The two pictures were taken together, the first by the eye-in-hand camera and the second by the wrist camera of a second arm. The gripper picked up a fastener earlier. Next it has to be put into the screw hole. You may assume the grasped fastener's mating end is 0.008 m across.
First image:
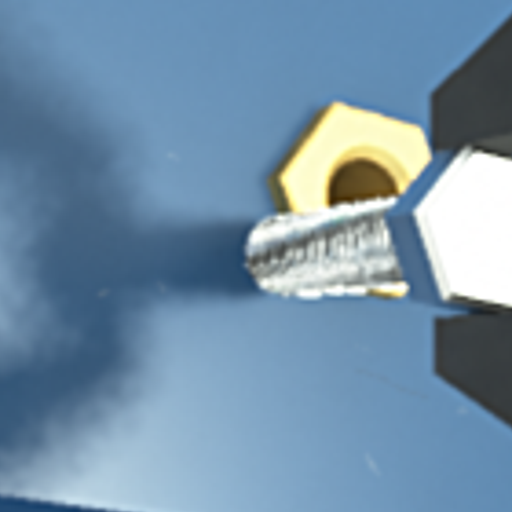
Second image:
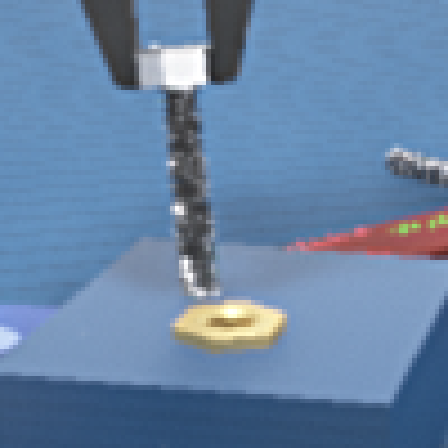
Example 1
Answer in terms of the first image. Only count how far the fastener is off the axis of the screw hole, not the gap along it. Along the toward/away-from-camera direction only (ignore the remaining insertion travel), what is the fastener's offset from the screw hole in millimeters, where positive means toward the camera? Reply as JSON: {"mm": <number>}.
{"mm": 12.8}

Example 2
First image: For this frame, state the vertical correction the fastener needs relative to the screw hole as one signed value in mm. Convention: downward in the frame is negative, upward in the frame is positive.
+3.2 mm

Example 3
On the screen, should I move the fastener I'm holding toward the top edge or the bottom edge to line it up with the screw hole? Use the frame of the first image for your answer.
top

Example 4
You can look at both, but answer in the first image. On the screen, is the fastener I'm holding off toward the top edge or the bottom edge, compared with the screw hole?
bottom

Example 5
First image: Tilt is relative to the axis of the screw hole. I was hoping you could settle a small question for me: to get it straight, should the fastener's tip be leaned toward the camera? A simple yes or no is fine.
Yes

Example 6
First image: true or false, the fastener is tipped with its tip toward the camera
false

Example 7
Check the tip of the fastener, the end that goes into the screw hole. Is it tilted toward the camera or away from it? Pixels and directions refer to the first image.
Away from it

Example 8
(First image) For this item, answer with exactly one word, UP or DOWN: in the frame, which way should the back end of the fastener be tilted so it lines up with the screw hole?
UP
